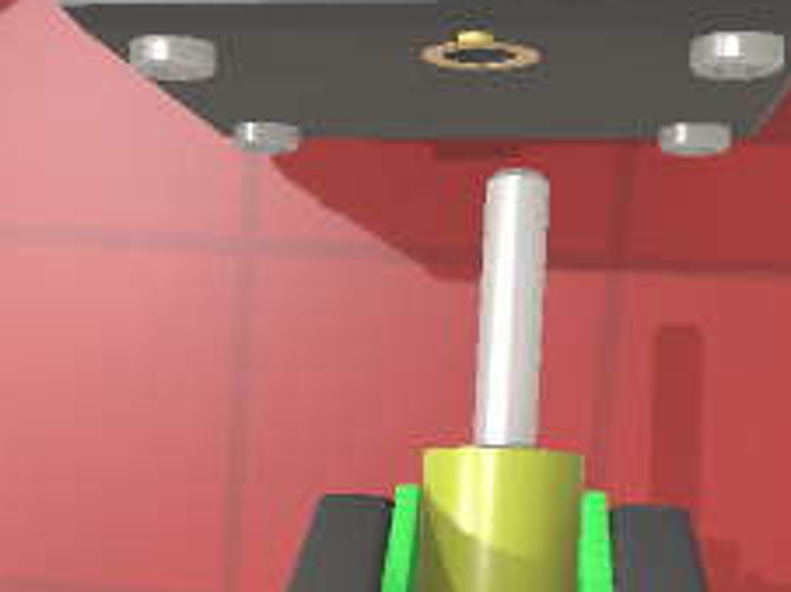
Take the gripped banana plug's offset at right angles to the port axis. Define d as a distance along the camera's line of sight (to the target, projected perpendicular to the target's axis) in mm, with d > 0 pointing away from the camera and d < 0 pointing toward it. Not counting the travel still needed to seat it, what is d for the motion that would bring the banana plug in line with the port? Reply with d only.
-3.5
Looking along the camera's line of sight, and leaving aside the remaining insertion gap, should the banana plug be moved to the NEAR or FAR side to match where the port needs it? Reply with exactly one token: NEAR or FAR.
NEAR
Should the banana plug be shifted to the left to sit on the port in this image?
Yes
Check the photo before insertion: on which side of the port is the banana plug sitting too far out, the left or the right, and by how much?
The right, 2.7 mm
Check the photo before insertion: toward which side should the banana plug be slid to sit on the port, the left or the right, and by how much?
The left, 2.7 mm
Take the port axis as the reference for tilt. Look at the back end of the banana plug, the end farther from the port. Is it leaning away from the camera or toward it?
Toward it
